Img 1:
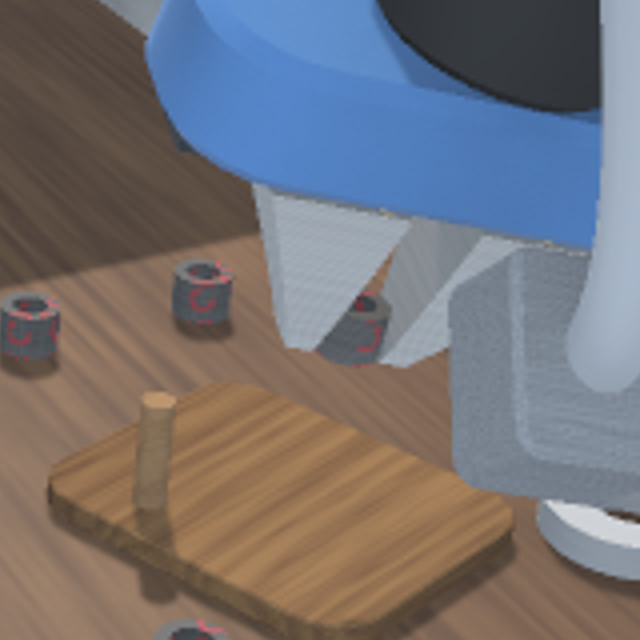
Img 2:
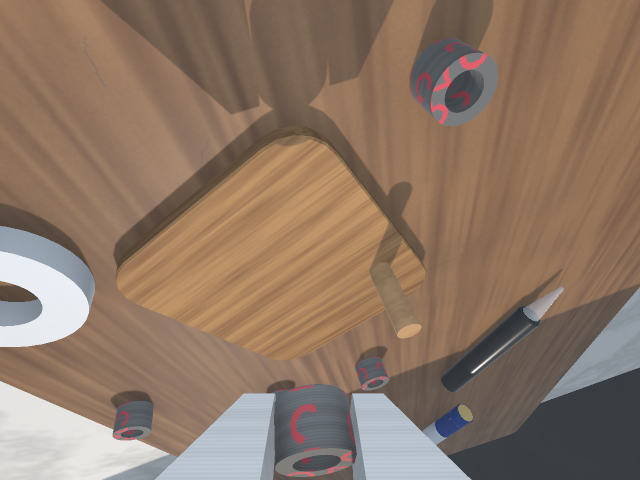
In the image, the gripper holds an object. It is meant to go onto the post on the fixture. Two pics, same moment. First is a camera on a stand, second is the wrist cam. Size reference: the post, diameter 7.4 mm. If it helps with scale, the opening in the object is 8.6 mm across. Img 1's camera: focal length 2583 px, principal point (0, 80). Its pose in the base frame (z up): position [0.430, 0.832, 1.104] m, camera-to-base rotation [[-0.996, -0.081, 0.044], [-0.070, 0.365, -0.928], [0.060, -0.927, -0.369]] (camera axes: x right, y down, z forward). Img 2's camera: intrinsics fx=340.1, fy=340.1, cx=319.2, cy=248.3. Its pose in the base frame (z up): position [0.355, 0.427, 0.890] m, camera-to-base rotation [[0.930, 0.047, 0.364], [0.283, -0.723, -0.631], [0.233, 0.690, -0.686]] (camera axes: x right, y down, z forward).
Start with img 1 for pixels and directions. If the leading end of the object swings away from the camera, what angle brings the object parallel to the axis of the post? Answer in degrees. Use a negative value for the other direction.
0

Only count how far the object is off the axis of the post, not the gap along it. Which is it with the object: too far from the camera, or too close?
Too close to the camera, 3.6 mm.

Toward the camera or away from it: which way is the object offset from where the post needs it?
Toward

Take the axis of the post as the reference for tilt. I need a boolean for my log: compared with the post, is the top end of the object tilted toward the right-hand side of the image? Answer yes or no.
yes

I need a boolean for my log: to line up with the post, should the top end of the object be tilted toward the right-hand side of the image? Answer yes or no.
no
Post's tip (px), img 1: (158, 400)
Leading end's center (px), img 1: (343, 349)
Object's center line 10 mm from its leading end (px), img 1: (355, 306)
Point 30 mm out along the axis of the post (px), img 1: (171, 270)
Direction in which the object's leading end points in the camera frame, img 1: [-0.18, 0.90, 0.39]
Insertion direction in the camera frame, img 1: [-0.06, 0.93, 0.37]
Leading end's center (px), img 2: (310, 401)
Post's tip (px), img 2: (409, 331)
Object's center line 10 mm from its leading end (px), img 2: (316, 457)
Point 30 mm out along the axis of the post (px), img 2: (464, 445)
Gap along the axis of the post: 18.6 mm
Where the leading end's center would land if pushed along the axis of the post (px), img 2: (293, 322)
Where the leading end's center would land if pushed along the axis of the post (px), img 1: (333, 429)
